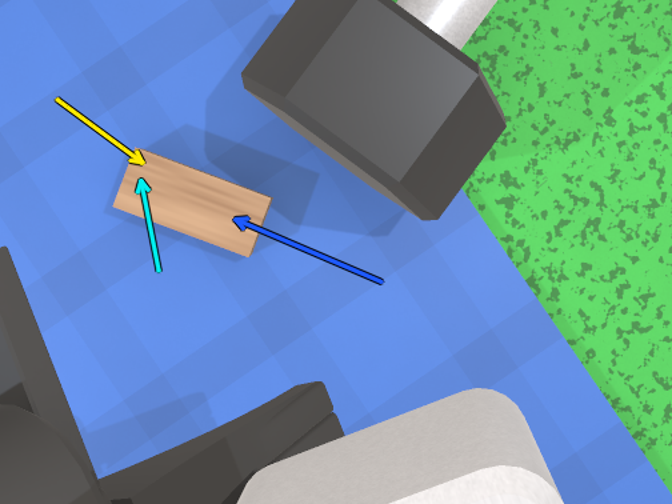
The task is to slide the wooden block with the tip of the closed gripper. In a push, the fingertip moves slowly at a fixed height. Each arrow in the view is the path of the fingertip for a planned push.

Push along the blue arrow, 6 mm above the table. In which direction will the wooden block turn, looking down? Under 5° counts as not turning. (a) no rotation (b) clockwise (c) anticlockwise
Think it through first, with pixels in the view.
The push goes from (381, 281) to (235, 219).
In the view, it goes mostly left.
The center of mass is at (194, 202).
The push's line passes through the center of mass.
Pushing left, through the center of mass, slides it with almost no turn.
Answer: a
